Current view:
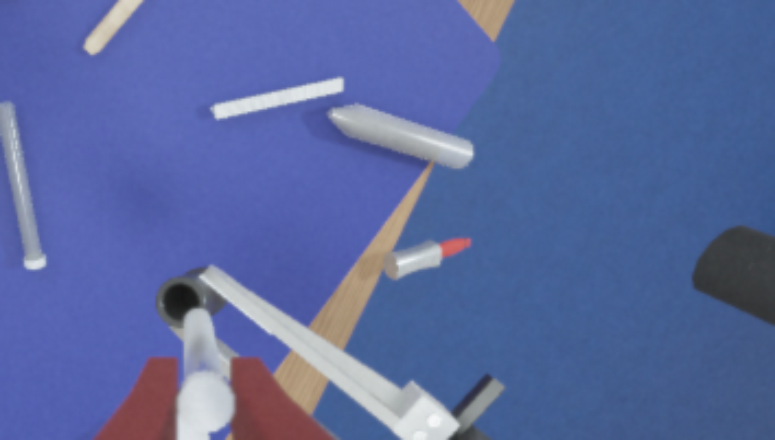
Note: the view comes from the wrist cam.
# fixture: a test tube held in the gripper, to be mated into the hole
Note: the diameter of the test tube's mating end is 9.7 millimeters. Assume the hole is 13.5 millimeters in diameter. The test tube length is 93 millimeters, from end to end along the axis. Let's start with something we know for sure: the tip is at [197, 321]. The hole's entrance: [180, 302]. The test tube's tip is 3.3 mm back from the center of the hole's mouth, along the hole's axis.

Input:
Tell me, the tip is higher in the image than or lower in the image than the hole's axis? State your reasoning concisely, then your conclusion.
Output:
Tip at [197, 321], hole at [180, 302]
Gap along the axis ≈ 3.3 mm
Pushed straight in, it lands at [199, 320]
Its miss has a component of 17.4 px down in the image
Scale that way ≈ 2.75 px/mm
Offset = 17.4 / 2.75 = 6.3 mm
Answer: lower
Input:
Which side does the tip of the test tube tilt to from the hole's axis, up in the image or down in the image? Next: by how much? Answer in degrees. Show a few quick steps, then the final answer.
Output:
Tip at [197, 321]
50 mm back along its center line: [201, 355]
If it were straight, that would be at [167, 342]
The difference has a component of 12.0 px down in the image
At about 3.55 px/mm, that's 12.0 / 3.55 = 3.4 mm
Its back end leans asin(3.4 / 50) = 4° that way, so its tip points up in the image
Answer: 4° up
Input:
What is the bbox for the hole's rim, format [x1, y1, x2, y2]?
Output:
[162, 283, 198, 321]
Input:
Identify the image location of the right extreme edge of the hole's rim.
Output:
[198, 302]
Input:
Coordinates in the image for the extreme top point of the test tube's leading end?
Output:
[197, 309]
